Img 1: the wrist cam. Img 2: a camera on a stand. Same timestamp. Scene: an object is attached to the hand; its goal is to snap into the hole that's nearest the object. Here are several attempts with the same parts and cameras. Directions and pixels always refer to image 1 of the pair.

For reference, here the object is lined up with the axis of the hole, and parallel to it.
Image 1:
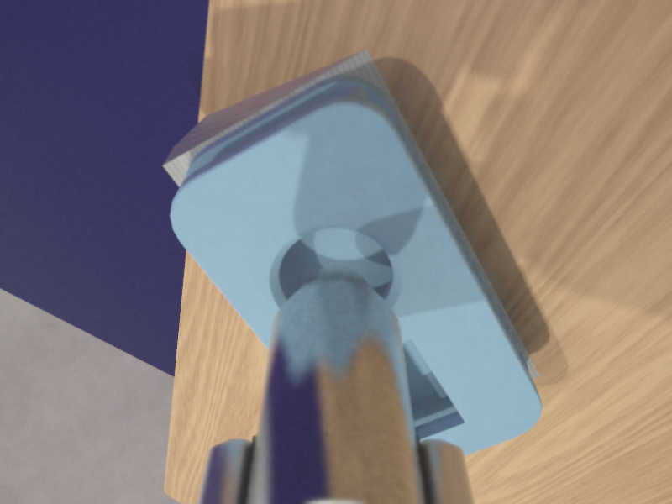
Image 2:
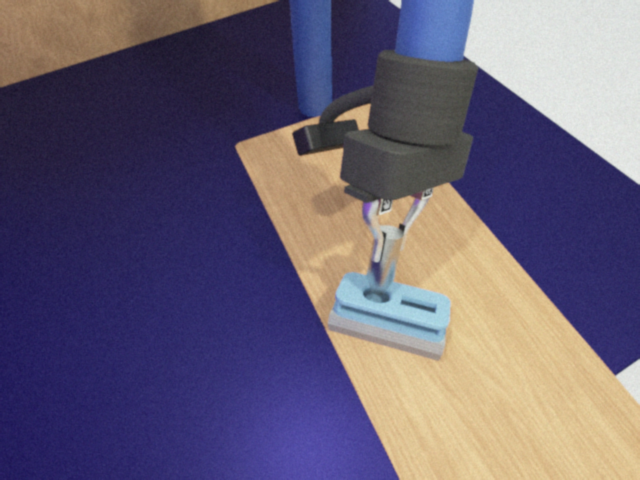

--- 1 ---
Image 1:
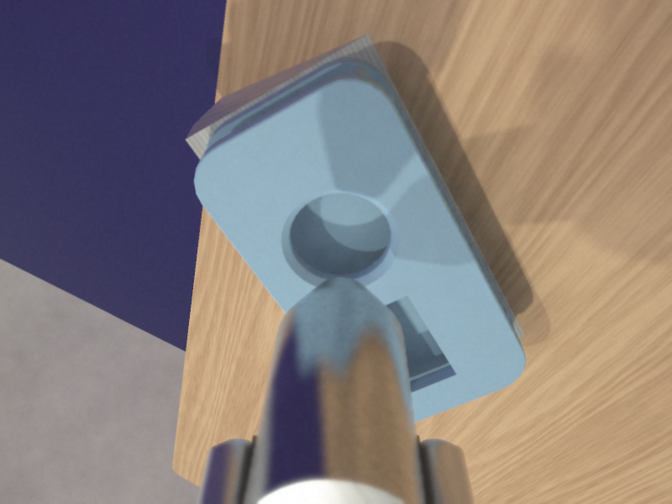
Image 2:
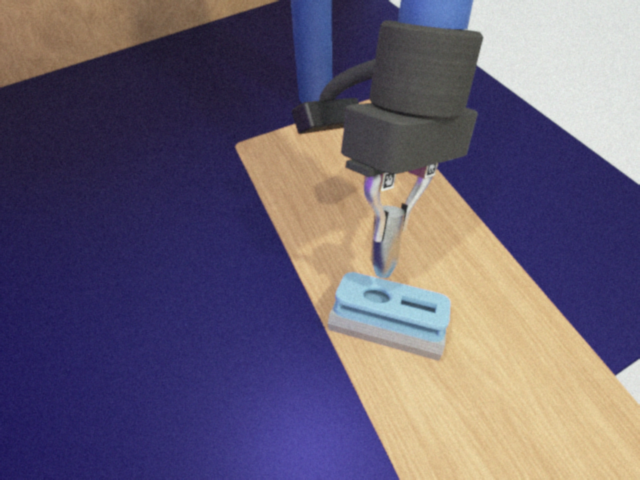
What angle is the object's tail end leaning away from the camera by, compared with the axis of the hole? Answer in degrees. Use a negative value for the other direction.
-5
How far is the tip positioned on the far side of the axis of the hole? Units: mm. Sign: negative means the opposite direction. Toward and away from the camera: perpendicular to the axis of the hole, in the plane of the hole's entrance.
2
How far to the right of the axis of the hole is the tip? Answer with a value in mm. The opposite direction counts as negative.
0
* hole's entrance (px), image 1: (340, 242)

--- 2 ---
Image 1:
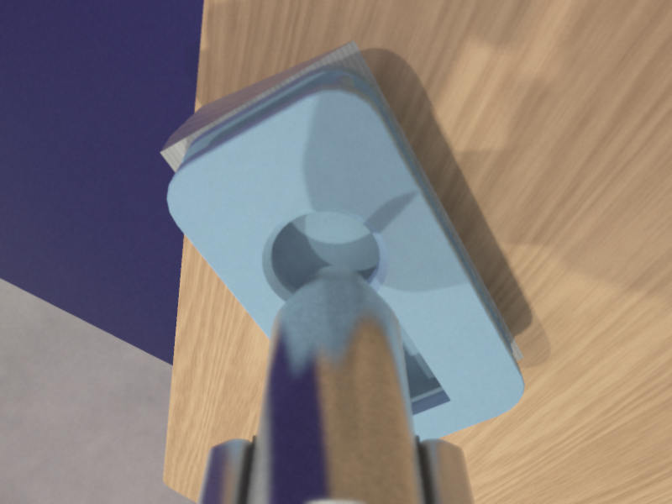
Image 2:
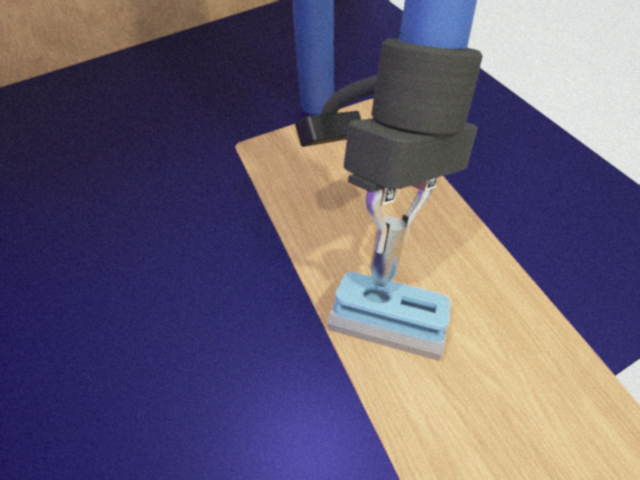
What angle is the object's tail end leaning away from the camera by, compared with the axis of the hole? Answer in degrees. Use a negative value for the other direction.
0
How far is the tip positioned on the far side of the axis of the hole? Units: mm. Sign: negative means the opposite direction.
0
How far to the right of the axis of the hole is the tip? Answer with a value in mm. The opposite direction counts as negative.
3
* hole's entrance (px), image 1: (325, 263)

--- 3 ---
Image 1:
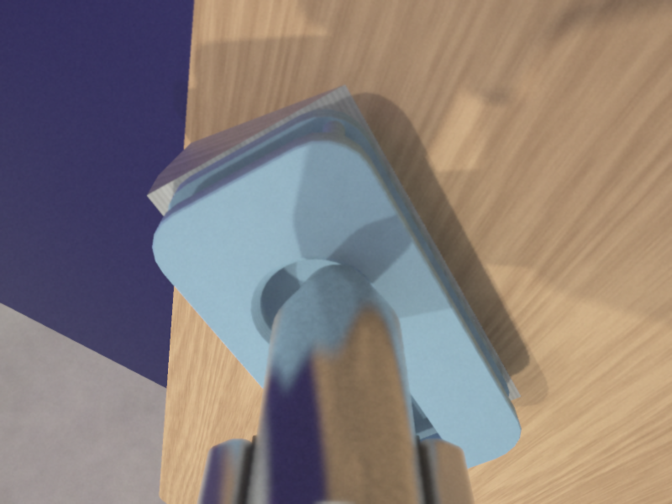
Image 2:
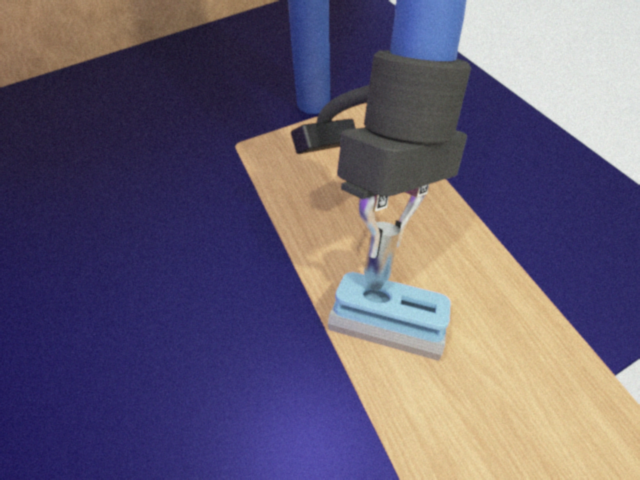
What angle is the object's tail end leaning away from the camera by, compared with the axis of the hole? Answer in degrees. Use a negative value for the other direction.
0
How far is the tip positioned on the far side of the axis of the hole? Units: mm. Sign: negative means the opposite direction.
-8
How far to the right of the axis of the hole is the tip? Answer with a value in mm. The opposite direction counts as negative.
5
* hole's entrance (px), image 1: (316, 311)
